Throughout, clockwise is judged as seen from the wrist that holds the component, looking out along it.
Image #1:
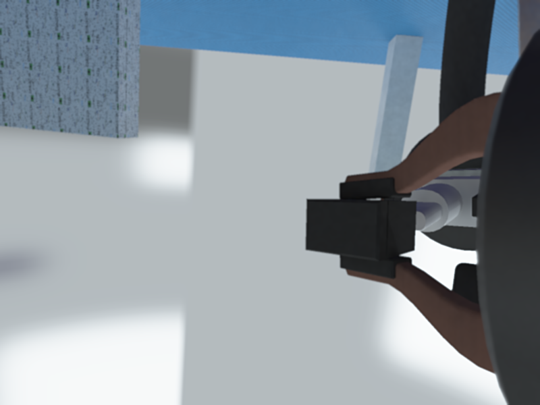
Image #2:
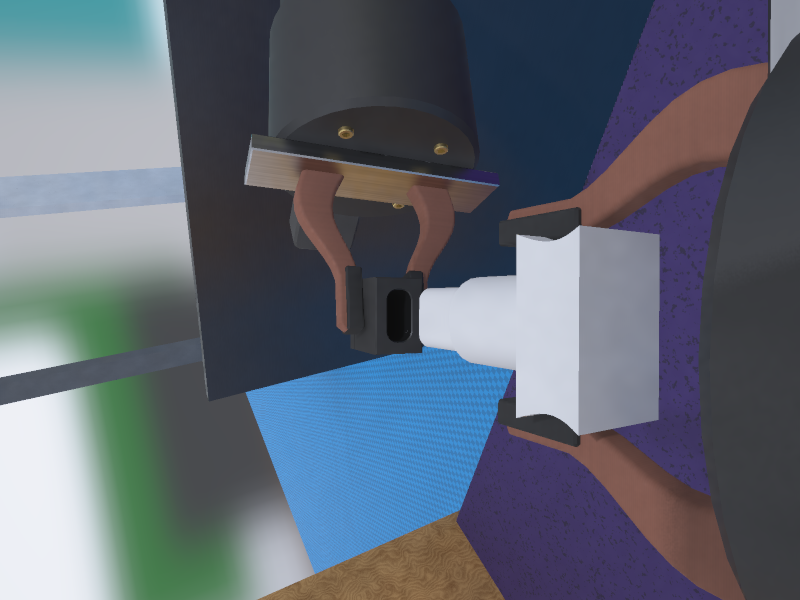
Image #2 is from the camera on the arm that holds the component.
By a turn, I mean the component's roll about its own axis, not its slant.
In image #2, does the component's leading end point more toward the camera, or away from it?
away
